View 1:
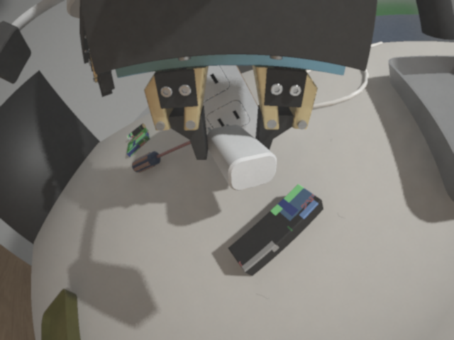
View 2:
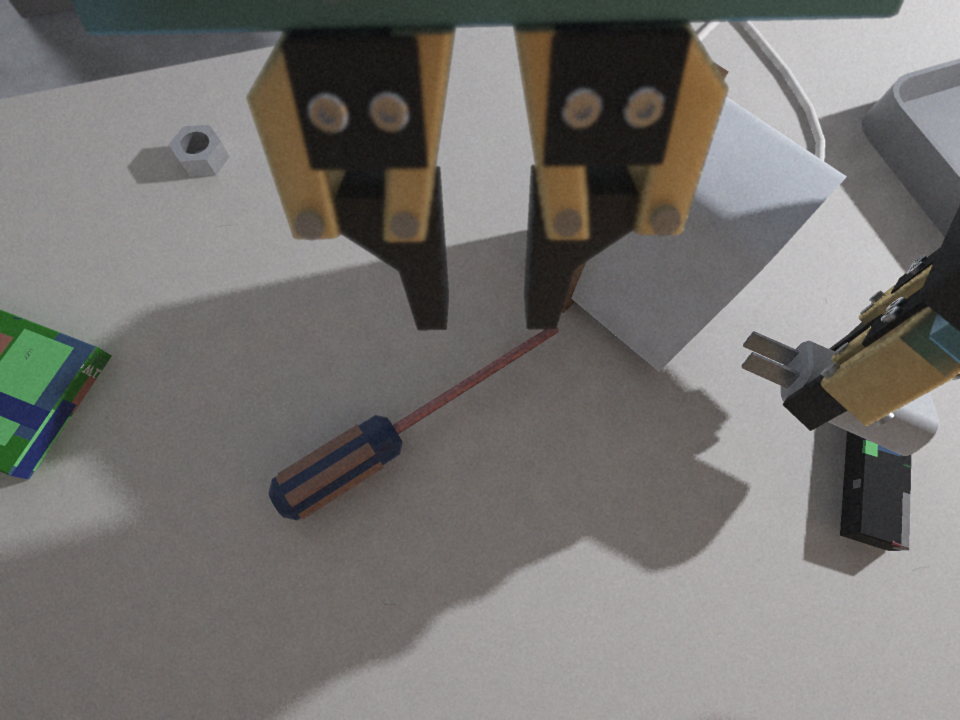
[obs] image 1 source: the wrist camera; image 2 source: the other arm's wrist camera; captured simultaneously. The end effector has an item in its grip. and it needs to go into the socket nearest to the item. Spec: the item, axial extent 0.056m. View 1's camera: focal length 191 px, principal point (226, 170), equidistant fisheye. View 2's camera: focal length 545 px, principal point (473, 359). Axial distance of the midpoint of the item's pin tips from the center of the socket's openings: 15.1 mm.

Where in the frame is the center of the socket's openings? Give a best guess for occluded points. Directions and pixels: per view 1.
(228, 118)
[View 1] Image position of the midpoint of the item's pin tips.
(217, 129)
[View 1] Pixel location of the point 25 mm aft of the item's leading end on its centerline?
(230, 144)
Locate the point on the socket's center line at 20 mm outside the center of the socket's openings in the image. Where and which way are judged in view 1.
(230, 132)
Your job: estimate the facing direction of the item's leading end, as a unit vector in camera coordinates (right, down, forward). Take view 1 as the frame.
[-0.32, -0.50, 0.80]
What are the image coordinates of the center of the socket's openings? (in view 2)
(717, 309)
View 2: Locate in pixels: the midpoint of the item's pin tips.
(746, 348)
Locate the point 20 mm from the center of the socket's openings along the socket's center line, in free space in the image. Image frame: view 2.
(766, 347)
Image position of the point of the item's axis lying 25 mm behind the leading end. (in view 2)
(821, 381)
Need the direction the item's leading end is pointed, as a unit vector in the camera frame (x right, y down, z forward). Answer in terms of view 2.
[-0.89, -0.43, 0.15]
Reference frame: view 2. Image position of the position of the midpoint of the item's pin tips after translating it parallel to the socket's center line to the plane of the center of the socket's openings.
(709, 319)
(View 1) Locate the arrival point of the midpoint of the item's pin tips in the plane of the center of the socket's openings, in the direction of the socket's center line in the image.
(217, 119)
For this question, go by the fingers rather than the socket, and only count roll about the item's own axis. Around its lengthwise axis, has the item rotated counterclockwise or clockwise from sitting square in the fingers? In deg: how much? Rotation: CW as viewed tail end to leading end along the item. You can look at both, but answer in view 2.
Counterclockwise, 2 deg
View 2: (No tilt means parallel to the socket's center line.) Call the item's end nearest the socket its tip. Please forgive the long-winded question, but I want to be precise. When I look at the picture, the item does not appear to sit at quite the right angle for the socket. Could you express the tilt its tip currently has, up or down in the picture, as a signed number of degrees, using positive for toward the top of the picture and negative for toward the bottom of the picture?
-14°
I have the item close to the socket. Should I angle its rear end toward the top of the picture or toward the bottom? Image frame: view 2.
Bottom
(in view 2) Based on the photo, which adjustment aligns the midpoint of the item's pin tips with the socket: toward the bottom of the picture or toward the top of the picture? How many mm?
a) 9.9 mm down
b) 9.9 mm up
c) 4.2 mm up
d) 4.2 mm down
c
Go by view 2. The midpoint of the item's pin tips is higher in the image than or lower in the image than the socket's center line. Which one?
Lower
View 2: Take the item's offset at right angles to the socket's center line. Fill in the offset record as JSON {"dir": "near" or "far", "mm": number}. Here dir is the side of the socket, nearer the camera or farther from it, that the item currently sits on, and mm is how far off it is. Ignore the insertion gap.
{"dir": "near", "mm": 7.1}
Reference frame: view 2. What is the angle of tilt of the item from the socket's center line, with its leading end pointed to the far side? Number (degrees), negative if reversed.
-10
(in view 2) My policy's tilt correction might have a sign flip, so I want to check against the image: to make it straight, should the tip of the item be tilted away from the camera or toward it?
The tip should be tilted away from the camera.
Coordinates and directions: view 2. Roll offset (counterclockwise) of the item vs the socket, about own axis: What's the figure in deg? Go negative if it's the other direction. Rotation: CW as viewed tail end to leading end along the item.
-27
